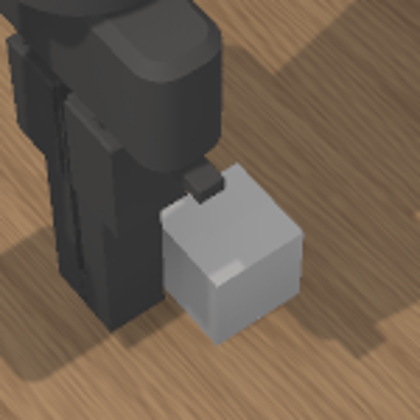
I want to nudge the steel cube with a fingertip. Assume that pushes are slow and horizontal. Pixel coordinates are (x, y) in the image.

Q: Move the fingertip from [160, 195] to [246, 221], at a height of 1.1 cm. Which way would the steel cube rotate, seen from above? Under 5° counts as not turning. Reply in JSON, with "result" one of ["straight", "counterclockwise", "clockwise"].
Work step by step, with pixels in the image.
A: In the image, it goes mostly right.
The center of mass is at [227, 255]. Projected to the push's height, it's at [226, 266].
The push's line passes above the center of mass.
Pushing right, above the center of mass, turns it clockwise.
Answer: {"result": "clockwise"}
